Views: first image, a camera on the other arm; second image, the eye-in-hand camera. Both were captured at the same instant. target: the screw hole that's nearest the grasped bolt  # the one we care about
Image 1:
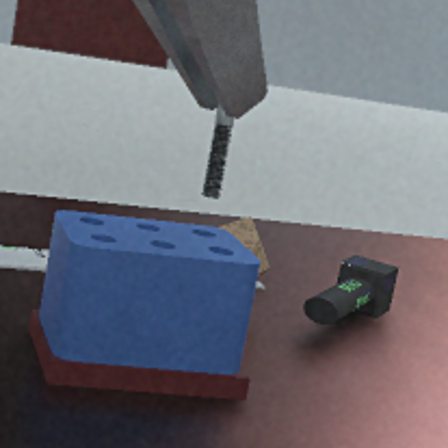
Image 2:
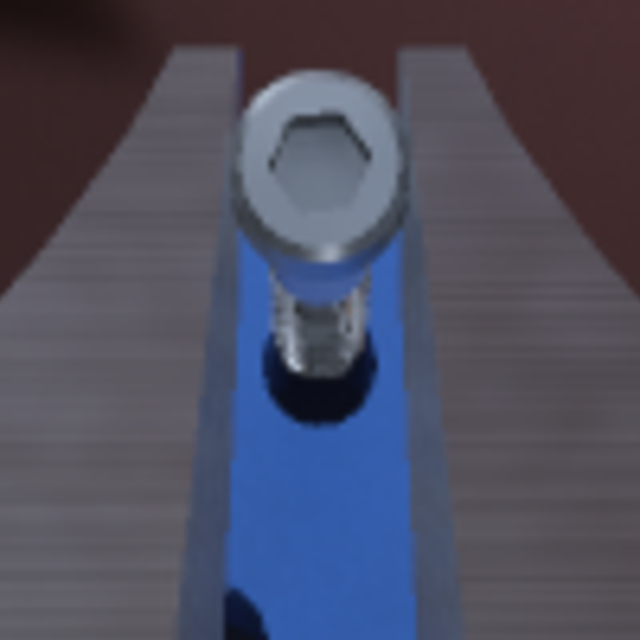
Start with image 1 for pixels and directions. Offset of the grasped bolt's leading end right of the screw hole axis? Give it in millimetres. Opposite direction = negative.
0.0

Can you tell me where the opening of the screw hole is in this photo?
(203, 233)

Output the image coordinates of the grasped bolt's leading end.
(210, 196)

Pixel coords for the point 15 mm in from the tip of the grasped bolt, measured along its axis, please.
(220, 140)

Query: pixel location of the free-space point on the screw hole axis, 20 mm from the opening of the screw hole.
(217, 159)

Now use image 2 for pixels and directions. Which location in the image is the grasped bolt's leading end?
(320, 328)

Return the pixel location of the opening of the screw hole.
(319, 363)

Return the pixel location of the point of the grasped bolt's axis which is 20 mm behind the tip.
(320, 248)

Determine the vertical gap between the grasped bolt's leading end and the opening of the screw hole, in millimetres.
10.1

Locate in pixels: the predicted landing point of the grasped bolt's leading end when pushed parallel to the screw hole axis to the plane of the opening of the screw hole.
(320, 362)

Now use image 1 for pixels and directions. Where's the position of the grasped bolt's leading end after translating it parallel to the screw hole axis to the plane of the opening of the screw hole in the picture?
(203, 233)
